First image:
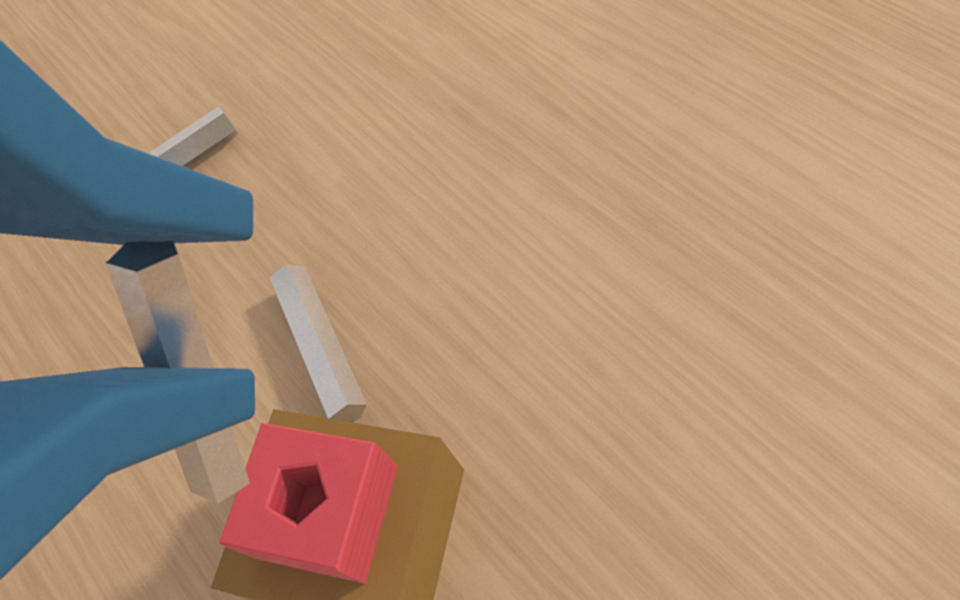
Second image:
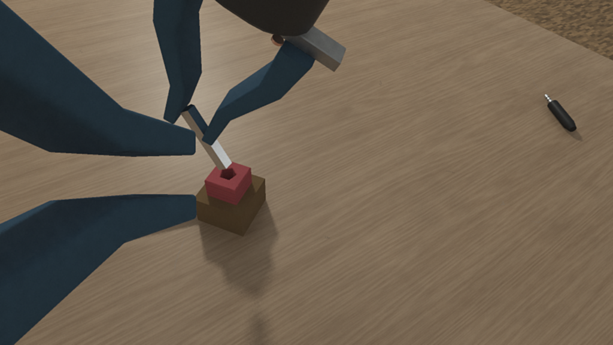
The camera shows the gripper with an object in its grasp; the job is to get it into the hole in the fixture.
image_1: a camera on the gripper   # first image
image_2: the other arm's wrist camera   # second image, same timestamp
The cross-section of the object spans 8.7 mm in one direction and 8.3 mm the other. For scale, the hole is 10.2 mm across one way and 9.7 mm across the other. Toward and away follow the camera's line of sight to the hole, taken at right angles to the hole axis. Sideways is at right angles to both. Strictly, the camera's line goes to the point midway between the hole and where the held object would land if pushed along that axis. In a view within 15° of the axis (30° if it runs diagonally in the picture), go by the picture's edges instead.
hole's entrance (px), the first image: (296, 492)
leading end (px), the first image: (221, 480)
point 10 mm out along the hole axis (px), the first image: (271, 476)
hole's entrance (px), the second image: (228, 173)
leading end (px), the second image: (225, 165)
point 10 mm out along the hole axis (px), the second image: (226, 162)
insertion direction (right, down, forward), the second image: [-0.05, 0.69, 0.72]
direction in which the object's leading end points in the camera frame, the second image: [0.40, 0.75, 0.53]
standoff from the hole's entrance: 14 mm
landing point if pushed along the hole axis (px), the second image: (227, 181)
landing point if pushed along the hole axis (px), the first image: (260, 502)
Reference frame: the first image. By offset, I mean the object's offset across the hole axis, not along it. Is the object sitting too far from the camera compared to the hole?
Yes
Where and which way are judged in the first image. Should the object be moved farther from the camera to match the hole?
No
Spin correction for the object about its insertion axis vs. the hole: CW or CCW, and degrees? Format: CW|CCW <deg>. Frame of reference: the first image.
CW 7
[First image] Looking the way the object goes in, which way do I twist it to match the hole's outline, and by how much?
Clockwise, 7°
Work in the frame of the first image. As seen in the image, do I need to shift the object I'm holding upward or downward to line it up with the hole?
upward
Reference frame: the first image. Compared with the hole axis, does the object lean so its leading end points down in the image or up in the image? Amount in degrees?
down, 28°
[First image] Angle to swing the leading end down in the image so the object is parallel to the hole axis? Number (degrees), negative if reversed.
-28
